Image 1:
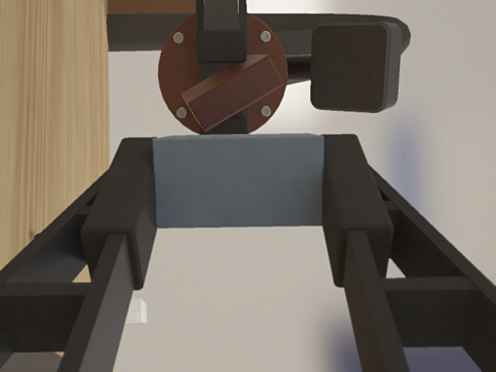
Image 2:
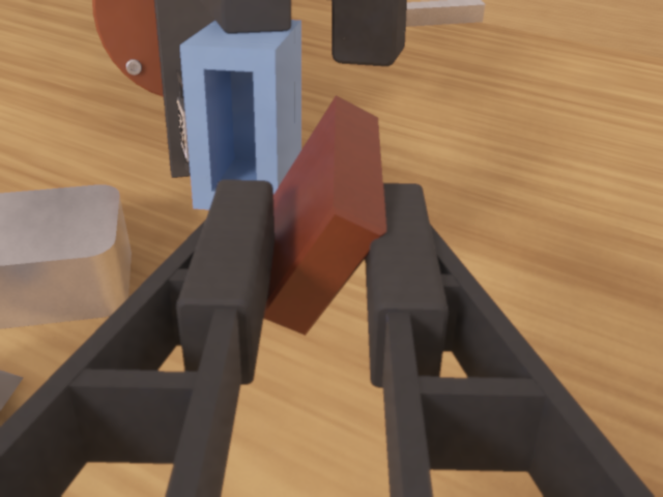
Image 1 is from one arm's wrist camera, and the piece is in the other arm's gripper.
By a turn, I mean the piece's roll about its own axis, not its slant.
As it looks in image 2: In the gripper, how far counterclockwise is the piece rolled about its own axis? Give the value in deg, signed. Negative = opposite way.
-28.8
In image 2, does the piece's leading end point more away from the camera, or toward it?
away
